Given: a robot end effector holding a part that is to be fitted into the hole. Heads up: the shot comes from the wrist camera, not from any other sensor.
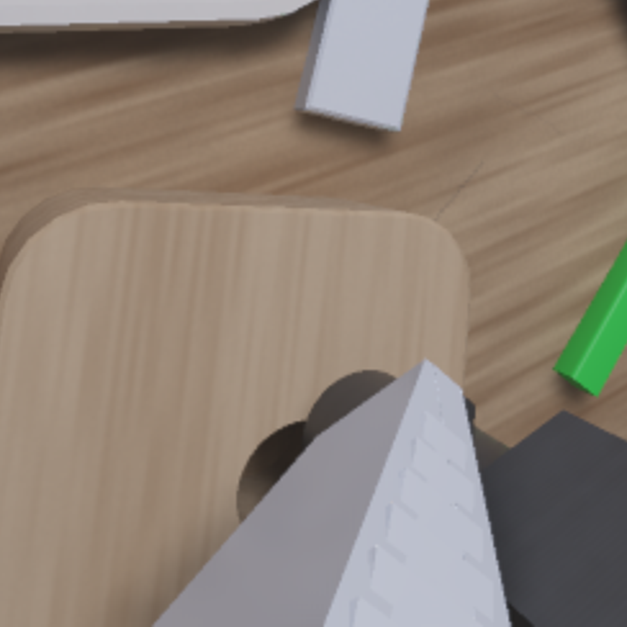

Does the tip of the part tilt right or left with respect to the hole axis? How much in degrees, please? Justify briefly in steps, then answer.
Tip at [358, 430]
50 mm back along its center line: [572, 610]
If it were straight, that would be at [584, 619]
The difference has a component of 12.4 px left
At about 11.42 px/mm, that's 12.4 / 11.42 = 1.1 mm
Its tail end leans asin(1.1 / 50) = 1° that way, so its tip points right
Final answer: 1° right
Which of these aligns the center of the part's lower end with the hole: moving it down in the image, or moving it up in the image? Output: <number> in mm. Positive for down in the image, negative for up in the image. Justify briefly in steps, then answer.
Tip at [358, 430], hole at [300, 485]
Gap along the axis ≈ 1.8 mm
Pushed straight in, it lands at [353, 426]
Its miss has a component of 49.9 px up in the image
Scale that way ≈ 8.38 px/mm
Offset = 49.9 / 8.38 = 6.0 mm
Final answer: 6.0
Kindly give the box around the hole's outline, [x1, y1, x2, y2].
[236, 419, 361, 553]
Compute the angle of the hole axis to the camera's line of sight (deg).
26
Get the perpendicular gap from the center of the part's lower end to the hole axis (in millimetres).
8.9
